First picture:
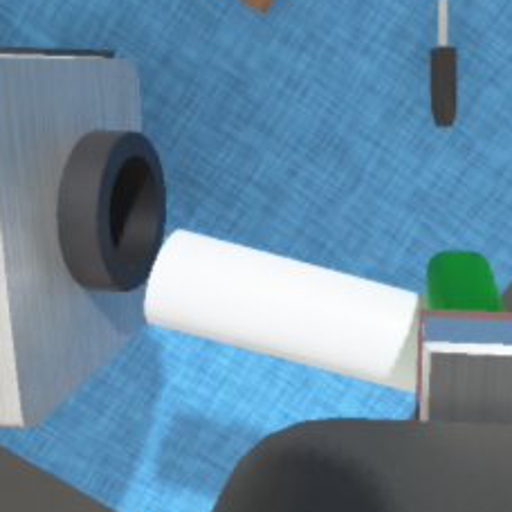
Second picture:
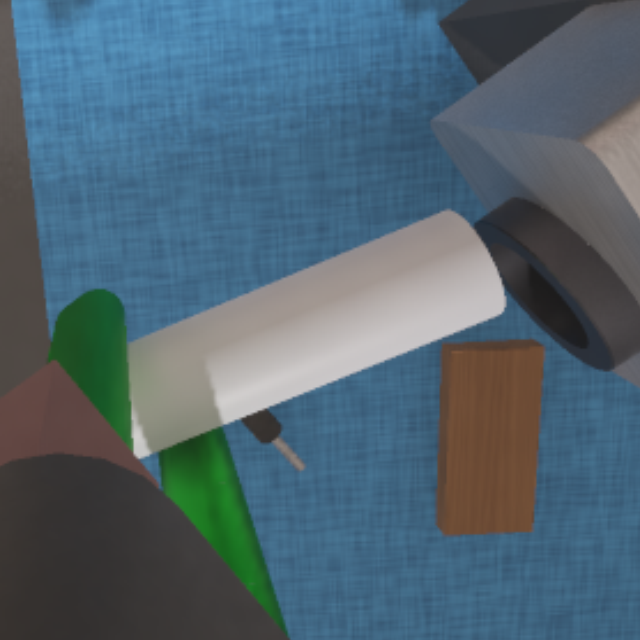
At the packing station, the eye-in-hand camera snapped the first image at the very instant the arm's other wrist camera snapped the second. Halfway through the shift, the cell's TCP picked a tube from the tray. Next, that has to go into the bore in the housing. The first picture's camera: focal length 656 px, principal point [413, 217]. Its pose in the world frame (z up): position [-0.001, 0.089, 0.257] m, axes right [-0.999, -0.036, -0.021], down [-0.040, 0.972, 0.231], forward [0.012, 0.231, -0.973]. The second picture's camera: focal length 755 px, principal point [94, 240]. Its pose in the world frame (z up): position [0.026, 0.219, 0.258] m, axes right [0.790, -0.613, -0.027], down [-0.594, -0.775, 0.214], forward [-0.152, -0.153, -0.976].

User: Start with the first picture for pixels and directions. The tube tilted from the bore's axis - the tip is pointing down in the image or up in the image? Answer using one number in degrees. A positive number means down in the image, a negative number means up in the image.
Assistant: -13
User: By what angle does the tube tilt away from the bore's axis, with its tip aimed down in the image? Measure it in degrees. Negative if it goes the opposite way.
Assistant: -13
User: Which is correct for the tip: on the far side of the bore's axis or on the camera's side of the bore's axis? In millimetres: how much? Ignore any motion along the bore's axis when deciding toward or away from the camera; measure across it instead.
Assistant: 2.6 mm to the far side
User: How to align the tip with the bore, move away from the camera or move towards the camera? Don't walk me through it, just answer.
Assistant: towards
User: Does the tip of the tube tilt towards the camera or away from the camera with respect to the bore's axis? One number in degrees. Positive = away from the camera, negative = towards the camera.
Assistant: -4
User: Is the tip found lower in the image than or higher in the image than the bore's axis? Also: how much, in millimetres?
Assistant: 15.6 mm lower
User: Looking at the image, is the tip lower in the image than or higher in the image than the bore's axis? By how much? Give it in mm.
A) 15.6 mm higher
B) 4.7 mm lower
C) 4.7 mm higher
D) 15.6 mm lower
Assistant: D
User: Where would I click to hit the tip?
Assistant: [166, 275]
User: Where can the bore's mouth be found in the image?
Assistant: [135, 211]
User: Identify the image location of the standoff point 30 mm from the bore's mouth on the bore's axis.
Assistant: [257, 216]
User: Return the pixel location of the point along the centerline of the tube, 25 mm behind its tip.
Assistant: [264, 302]
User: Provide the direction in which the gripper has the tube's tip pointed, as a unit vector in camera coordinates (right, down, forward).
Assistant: [-0.96, -0.27, -0.04]
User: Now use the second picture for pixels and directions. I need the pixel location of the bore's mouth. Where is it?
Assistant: [537, 295]
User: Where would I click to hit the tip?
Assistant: [471, 262]
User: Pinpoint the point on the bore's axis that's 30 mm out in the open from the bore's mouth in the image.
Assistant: [417, 374]
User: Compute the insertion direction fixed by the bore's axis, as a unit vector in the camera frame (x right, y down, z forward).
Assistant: [0.79, -0.59, -0.15]
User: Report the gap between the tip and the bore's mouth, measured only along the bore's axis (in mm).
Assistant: 7.6
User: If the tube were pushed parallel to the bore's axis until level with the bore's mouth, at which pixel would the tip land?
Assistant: [502, 240]
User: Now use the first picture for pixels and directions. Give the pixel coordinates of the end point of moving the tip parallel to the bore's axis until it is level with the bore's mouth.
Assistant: [136, 274]
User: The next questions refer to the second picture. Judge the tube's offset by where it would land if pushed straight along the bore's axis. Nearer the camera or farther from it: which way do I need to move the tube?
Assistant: Farther from it.
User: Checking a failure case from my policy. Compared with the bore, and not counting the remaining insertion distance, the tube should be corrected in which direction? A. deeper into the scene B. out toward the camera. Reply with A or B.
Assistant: A
